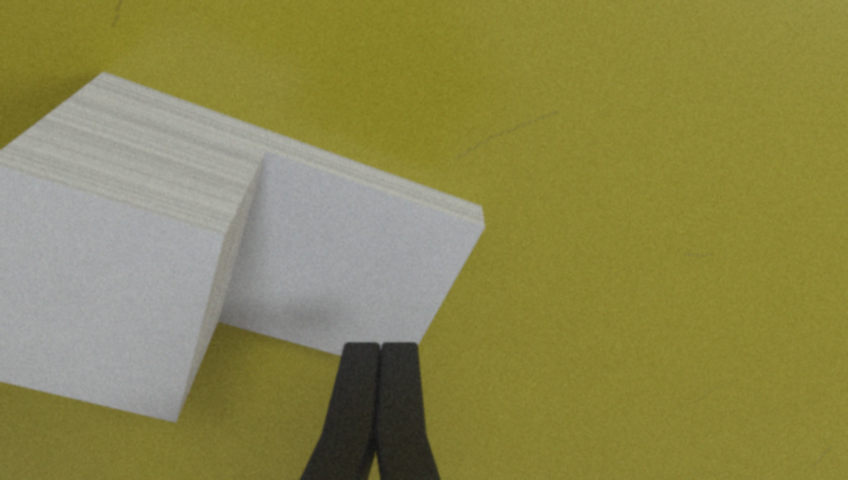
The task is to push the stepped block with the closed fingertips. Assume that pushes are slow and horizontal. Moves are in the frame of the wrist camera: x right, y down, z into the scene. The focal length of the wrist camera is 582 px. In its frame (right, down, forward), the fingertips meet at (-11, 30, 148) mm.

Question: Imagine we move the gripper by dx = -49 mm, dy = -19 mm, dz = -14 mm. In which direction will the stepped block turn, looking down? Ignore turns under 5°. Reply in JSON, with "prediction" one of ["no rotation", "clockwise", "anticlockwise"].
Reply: {"prediction": "no rotation"}

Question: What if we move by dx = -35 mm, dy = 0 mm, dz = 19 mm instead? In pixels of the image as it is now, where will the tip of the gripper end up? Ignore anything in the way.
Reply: (264, 343)
